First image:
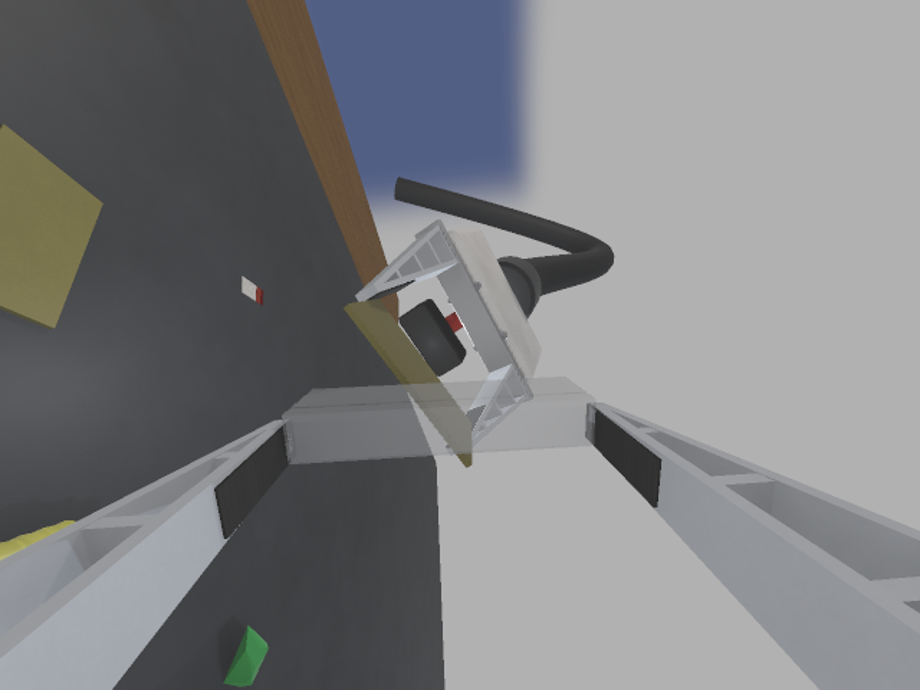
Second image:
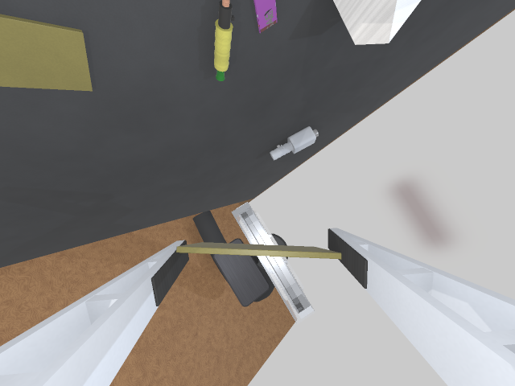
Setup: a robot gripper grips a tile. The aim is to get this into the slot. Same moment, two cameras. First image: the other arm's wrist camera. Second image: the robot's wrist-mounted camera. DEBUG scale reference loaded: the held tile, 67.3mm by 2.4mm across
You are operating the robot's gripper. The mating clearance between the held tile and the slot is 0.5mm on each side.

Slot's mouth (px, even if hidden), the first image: (442, 402)
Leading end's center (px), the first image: (410, 389)
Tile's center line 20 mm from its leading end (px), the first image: (418, 374)
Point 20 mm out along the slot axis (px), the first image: (441, 385)
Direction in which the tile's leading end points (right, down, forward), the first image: [-0.02, 0.21, -0.98]
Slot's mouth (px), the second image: (270, 259)
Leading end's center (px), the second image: (258, 246)
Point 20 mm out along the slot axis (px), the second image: (271, 261)
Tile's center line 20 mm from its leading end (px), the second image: (258, 249)
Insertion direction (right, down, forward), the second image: [0.04, 0.22, 0.97]
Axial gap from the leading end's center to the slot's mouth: 7.4 mm
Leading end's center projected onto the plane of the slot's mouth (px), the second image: (258, 246)
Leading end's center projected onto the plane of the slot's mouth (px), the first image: (408, 396)
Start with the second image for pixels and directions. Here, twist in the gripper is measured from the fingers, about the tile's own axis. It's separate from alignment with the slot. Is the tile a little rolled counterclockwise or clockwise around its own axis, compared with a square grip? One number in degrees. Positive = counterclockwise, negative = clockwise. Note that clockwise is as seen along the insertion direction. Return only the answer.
-7
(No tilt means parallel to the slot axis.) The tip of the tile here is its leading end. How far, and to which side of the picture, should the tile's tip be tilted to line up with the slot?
3° to the right
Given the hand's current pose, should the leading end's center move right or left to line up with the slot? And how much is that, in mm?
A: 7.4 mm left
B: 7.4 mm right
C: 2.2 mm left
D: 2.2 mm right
B
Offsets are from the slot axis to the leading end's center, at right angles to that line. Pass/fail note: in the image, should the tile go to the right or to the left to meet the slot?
To the right
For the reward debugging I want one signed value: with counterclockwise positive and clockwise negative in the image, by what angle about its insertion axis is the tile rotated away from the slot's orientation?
56°
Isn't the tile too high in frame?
Yes
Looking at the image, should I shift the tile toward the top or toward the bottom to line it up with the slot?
Shift it toward the bottom of the image.
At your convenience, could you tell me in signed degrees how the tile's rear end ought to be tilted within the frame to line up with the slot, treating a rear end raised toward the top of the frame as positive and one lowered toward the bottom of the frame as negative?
+4°
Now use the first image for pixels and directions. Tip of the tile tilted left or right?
Left
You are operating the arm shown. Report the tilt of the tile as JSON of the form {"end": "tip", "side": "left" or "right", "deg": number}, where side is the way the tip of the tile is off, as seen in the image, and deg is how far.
{"end": "tip", "side": "left", "deg": 5}
